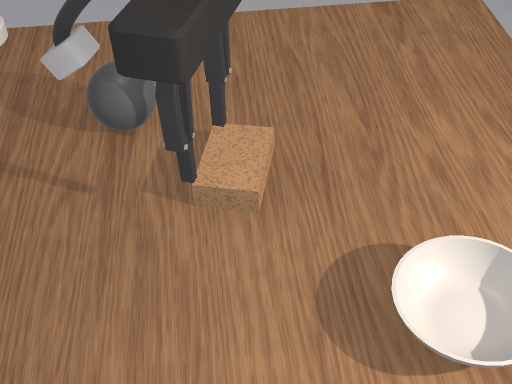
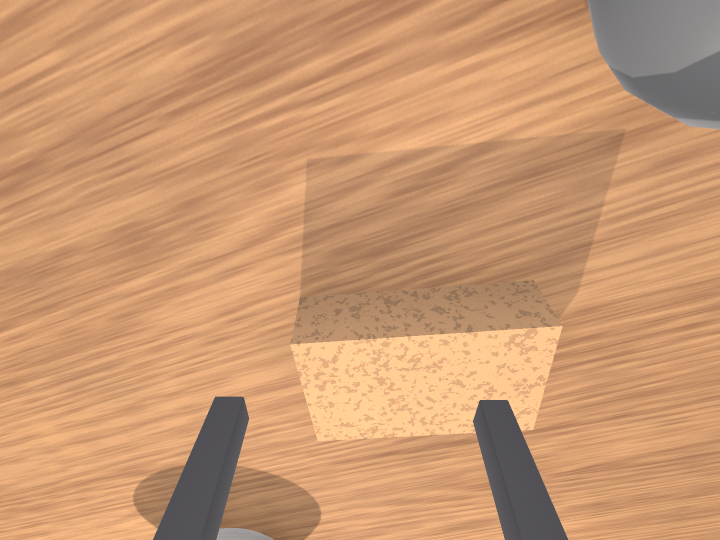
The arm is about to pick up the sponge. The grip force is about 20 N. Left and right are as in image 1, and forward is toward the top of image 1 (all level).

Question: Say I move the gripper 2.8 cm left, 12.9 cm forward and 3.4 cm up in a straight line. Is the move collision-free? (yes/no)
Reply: yes
